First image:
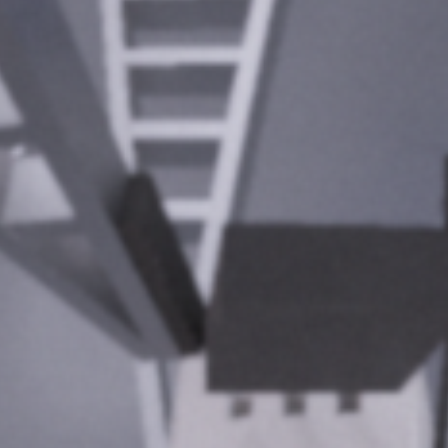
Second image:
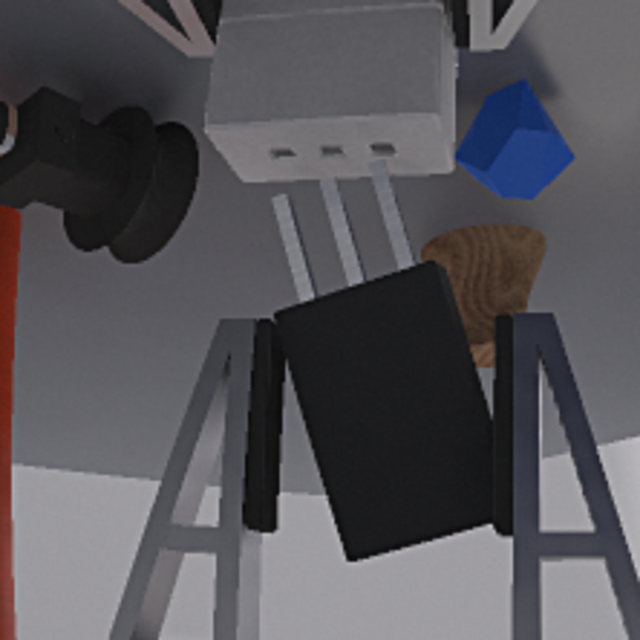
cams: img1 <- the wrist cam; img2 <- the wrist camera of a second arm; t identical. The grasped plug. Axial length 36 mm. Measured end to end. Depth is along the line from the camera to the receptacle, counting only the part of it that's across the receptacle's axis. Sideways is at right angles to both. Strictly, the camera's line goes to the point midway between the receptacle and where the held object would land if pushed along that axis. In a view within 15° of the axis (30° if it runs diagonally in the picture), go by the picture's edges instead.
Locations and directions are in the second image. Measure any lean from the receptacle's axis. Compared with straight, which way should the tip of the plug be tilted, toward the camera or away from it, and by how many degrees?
Away from the camera, 9°
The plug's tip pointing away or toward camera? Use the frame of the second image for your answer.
toward
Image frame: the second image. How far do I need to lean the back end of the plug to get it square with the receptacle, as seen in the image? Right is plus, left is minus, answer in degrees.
-19°
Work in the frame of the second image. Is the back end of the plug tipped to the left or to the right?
right
